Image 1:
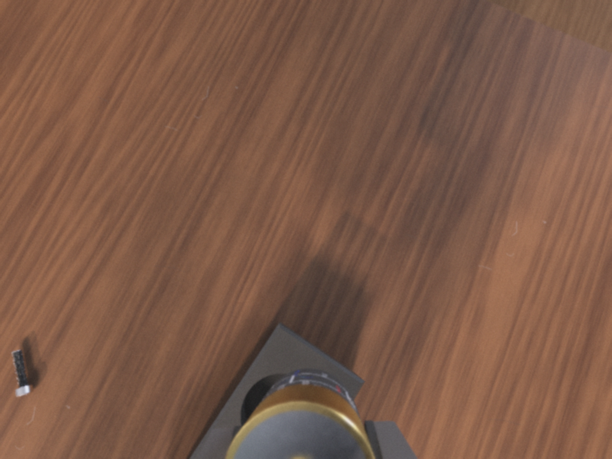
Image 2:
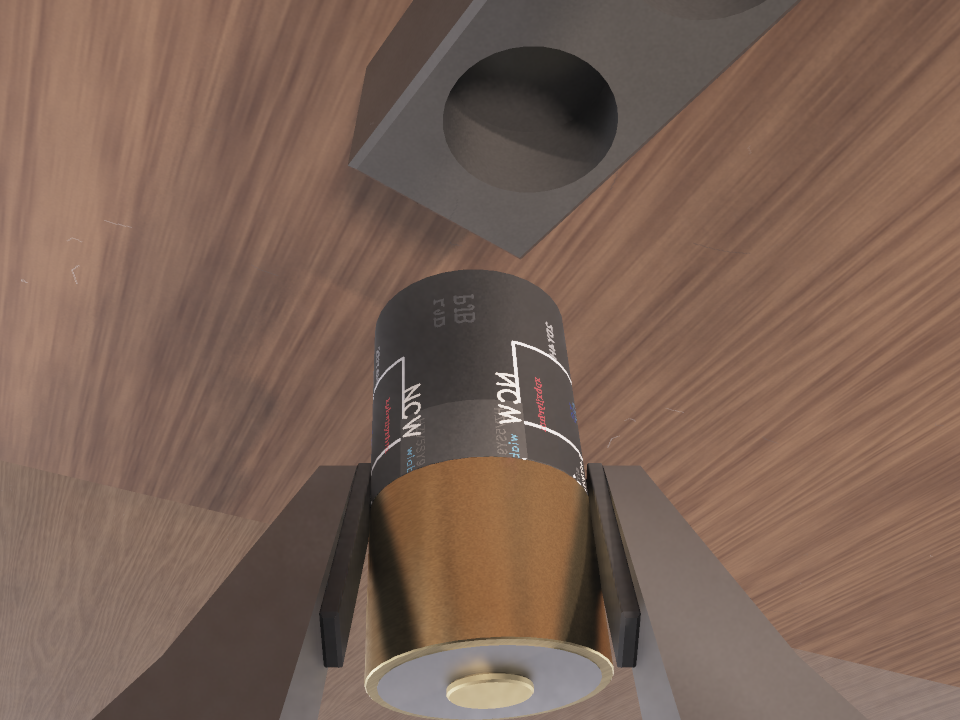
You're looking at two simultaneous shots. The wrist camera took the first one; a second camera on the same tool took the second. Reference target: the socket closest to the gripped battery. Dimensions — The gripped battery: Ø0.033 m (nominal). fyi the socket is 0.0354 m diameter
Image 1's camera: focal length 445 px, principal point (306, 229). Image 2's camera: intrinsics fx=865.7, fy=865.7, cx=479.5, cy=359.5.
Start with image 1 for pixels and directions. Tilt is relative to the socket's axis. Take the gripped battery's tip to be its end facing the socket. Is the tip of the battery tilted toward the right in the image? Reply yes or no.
yes

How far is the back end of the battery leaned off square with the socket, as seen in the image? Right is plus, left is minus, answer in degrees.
-5°

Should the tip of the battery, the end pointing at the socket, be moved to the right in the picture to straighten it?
No

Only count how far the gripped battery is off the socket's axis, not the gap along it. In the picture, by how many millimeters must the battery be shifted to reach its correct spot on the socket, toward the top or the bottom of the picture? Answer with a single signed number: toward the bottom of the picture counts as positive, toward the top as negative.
+8.9 mm

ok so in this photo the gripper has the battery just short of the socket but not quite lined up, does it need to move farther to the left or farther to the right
farther to the left

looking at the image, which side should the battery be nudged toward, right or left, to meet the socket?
left

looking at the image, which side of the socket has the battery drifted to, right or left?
right
